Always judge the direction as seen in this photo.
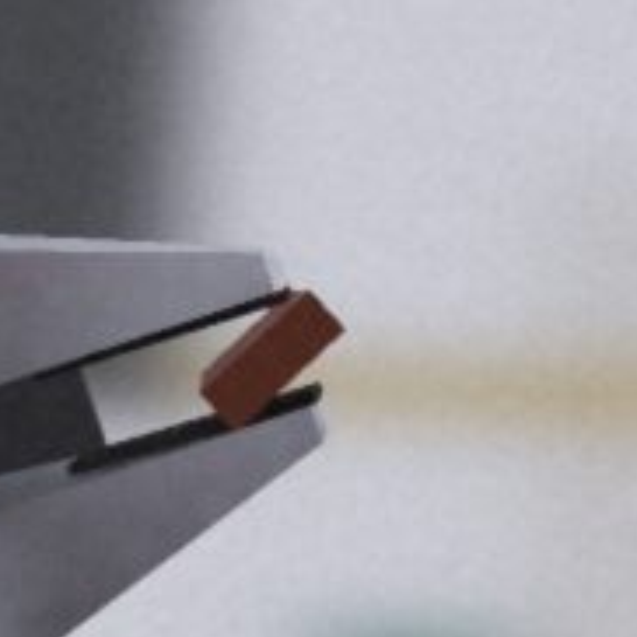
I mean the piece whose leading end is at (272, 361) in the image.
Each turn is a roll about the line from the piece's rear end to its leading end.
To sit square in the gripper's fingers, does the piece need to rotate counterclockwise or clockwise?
clockwise

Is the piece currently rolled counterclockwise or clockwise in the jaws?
counterclockwise
